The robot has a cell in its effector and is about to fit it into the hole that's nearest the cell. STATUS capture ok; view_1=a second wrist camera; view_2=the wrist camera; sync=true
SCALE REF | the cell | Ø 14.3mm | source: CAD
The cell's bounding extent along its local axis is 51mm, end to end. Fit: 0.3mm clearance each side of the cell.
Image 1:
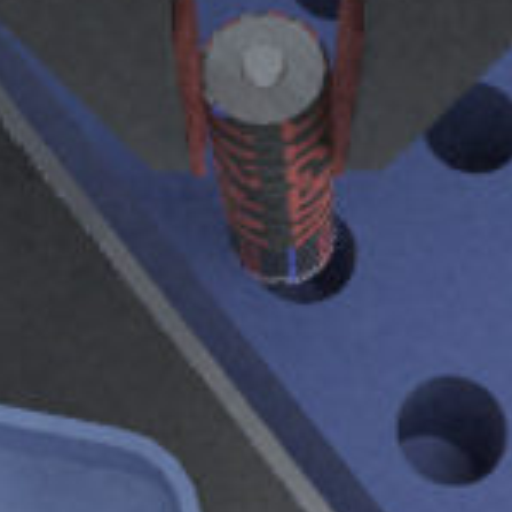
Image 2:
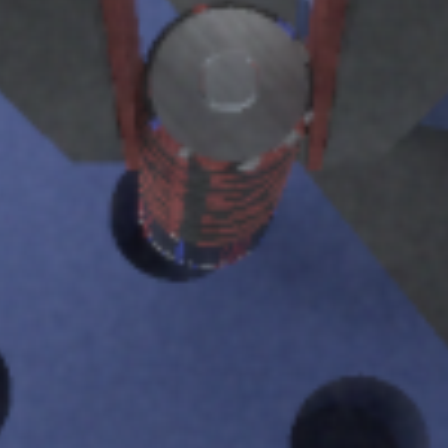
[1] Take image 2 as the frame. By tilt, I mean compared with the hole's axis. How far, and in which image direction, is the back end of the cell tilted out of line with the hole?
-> 3° to the right

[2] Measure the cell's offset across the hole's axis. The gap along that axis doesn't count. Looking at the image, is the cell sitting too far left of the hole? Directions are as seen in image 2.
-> No

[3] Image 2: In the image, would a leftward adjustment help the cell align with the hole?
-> Yes

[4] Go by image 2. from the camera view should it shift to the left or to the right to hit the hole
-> to the left
